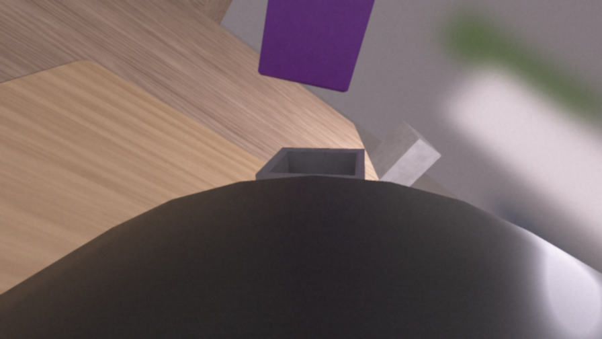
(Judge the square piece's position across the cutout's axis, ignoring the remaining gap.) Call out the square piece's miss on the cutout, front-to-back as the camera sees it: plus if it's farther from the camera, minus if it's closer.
+4.7 mm
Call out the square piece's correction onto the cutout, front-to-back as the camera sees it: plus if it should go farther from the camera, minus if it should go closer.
-4.7 mm
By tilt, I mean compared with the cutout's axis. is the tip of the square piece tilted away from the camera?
yes
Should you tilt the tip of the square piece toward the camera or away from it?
toward
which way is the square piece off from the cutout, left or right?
left
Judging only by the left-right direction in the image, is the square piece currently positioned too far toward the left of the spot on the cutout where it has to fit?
Yes
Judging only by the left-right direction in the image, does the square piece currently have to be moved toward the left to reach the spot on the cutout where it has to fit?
No
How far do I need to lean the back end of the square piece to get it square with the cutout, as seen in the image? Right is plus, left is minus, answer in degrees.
-14.5°
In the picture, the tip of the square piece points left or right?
left
